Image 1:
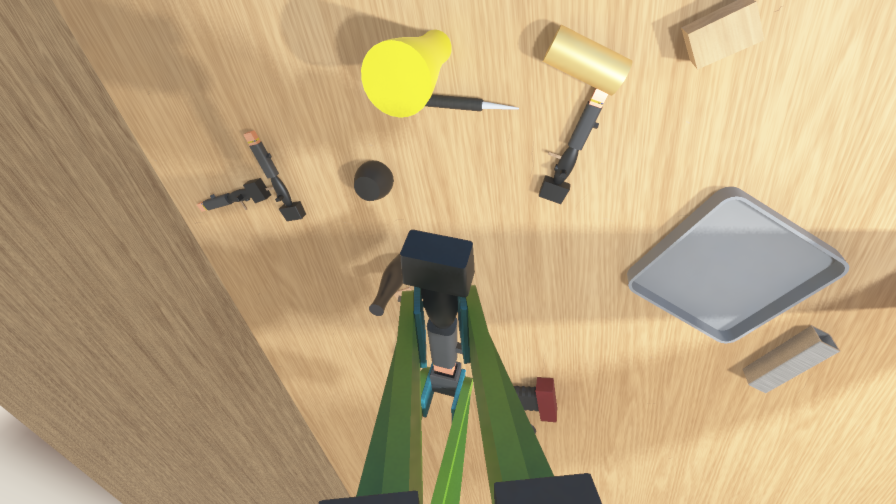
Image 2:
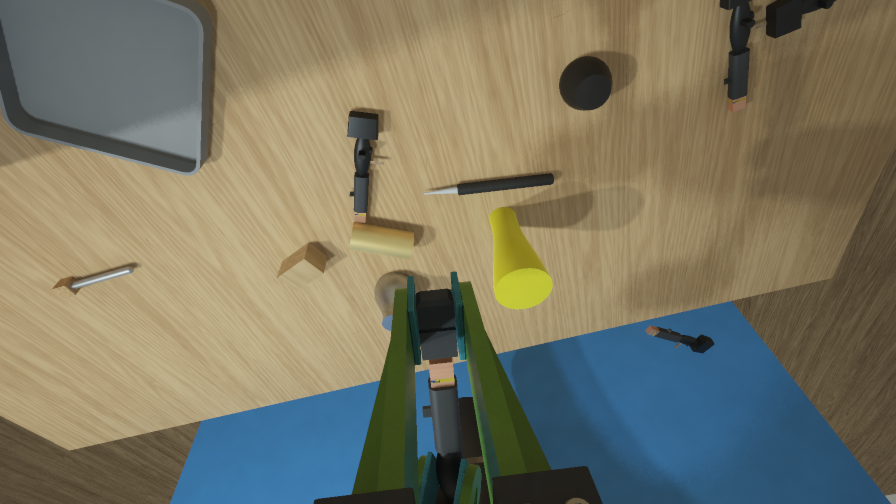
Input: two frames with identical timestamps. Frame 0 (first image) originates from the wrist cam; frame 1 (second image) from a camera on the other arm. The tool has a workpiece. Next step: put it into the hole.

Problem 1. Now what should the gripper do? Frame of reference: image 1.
It's lined up and straight, so push it straight in.
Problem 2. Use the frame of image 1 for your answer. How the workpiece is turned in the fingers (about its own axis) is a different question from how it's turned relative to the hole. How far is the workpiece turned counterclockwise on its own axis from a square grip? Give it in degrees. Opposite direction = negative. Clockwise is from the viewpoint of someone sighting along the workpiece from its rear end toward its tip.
-20
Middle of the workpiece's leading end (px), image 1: (445, 367)
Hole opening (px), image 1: (445, 368)
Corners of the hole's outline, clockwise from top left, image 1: (437, 359), (458, 364), (454, 378), (433, 373)
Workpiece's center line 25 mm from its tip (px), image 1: (443, 344)
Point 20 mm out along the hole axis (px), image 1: (444, 351)
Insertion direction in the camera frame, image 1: [0.03, 0.60, 0.80]
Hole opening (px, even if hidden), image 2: (439, 350)
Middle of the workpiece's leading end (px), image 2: (440, 358)
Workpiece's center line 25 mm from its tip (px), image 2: (445, 409)
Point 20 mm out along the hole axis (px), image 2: (443, 392)
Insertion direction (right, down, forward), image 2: [-0.07, -0.91, -0.42]
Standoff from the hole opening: 3.2 mm
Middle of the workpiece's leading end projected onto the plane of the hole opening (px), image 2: (439, 351)
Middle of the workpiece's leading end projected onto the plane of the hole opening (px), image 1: (445, 369)
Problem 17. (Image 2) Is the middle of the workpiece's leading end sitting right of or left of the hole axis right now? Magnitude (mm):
0.0 mm
